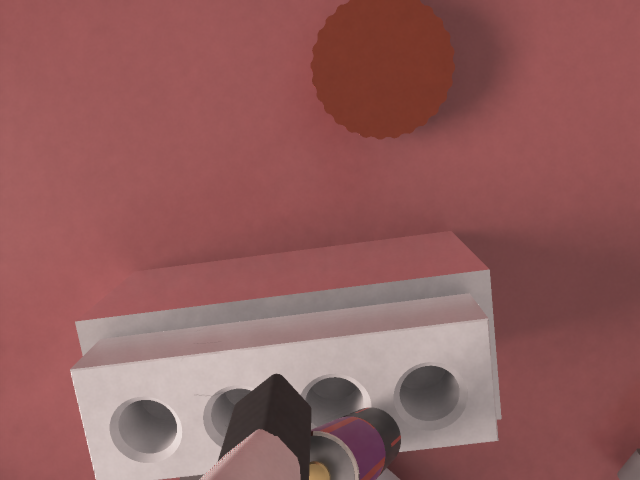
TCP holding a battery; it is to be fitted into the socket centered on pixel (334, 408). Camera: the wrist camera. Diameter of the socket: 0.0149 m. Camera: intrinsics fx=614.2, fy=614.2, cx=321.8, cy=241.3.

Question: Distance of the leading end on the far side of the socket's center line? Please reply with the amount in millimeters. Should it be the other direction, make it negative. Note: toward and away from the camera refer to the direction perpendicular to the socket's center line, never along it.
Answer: +5.9
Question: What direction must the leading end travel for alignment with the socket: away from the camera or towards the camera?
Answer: towards
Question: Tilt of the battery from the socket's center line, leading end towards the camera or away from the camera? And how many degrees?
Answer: 24° away
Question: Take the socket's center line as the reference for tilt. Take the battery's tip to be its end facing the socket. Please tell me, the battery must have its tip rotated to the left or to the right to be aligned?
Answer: To the left.
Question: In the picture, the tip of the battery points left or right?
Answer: right
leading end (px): (371, 437)
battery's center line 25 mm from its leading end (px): (349, 453)
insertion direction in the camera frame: [0.01, -0.21, 0.98]
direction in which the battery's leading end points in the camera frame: [0.26, 0.18, 0.95]
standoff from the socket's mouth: 4.9 mm
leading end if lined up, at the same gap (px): (334, 417)
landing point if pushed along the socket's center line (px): (370, 427)
